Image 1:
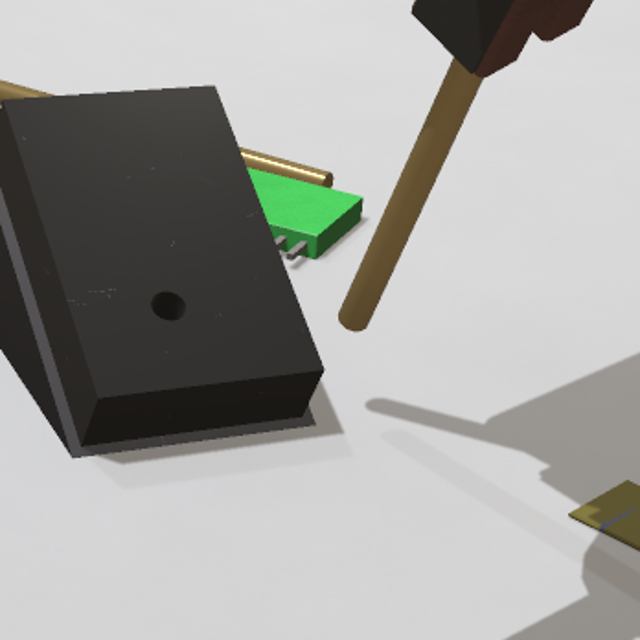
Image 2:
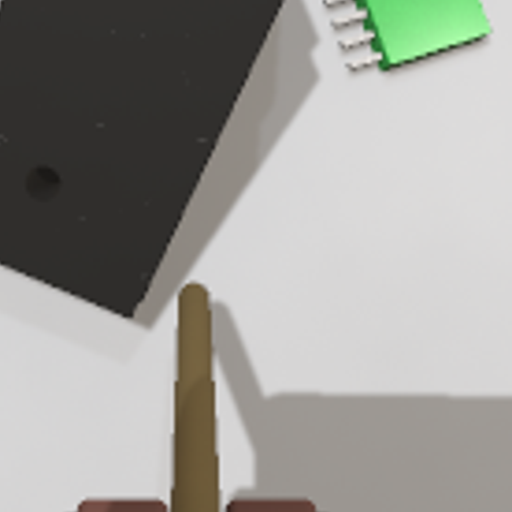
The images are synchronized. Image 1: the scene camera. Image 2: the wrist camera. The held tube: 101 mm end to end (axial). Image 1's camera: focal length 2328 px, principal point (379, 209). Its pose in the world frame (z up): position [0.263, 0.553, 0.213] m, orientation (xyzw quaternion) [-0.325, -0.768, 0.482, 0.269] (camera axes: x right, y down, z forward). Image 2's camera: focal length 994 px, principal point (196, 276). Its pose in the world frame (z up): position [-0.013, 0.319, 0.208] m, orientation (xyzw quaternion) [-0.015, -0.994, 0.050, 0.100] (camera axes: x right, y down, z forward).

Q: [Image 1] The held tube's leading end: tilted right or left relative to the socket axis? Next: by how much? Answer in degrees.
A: 0°
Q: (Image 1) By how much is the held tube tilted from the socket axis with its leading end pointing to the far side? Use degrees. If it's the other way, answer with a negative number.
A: -1
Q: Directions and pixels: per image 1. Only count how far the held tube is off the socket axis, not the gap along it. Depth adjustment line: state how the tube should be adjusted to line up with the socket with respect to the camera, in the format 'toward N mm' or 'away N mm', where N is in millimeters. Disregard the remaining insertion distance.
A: toward 14 mm
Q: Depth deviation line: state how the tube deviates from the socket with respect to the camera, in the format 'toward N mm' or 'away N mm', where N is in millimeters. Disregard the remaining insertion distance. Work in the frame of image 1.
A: away 14 mm
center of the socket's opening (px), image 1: (168, 306)
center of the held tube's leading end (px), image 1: (353, 318)
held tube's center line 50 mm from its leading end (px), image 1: (432, 147)
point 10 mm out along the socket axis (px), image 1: (180, 273)
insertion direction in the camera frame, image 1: [-0.29, 0.62, 0.73]
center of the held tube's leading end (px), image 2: (194, 297)
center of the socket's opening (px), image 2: (42, 183)
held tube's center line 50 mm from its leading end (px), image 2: (195, 418)
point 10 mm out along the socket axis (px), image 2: (34, 198)
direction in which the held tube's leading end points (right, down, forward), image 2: [-0.01, -0.33, 0.94]
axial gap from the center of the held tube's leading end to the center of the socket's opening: 1 mm
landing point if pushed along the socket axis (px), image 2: (194, 295)
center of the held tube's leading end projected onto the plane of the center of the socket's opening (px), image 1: (351, 322)
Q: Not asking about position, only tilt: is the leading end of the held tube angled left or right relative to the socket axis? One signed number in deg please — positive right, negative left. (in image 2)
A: 0
